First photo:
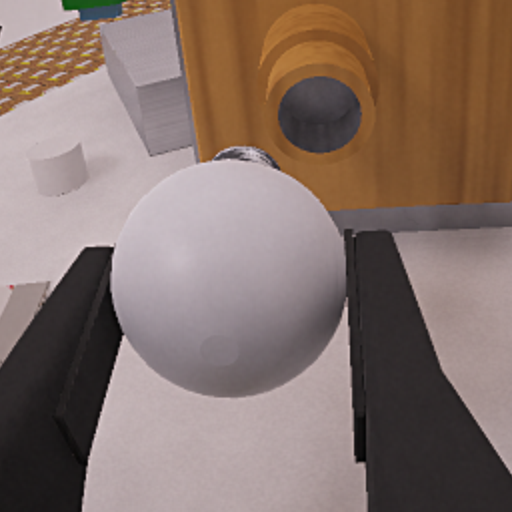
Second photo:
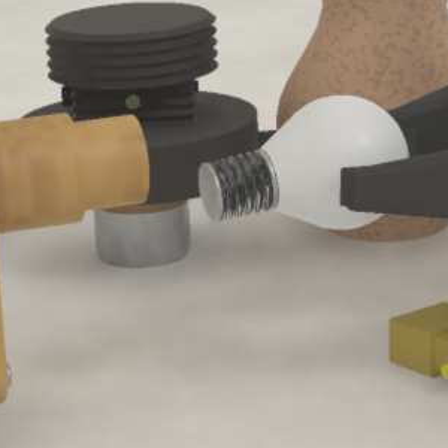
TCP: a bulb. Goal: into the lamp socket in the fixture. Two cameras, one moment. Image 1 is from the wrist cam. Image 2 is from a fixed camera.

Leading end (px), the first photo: [243, 181]
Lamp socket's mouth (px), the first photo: [319, 115]
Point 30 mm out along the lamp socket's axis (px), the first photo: [326, 212]
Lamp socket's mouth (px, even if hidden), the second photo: [136, 159]
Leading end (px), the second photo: [208, 192]
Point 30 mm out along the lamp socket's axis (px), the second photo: [283, 139]
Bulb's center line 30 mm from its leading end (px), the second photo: [354, 159]
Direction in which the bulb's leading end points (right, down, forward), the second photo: [-0.95, 0.23, -0.20]
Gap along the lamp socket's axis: 10.5 mm
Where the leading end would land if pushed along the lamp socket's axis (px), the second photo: [155, 200]
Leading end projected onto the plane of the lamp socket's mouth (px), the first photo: [248, 151]
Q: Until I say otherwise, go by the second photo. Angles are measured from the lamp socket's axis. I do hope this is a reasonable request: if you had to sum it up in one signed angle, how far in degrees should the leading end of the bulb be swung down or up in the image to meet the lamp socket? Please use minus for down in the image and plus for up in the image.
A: +5°
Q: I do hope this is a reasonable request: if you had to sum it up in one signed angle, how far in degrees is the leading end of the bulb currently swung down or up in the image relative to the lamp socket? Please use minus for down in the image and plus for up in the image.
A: -5°
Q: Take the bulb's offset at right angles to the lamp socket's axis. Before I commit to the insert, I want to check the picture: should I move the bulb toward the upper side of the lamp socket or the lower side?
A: Move it toward the upper side in the picture.
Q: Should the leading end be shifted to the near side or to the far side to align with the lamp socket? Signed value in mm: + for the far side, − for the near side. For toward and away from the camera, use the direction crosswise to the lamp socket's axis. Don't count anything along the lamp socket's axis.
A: 9.7
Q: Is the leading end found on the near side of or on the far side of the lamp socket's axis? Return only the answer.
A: Near side
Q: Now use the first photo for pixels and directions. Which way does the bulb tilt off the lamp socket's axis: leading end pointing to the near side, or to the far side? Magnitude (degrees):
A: Far side, 5°
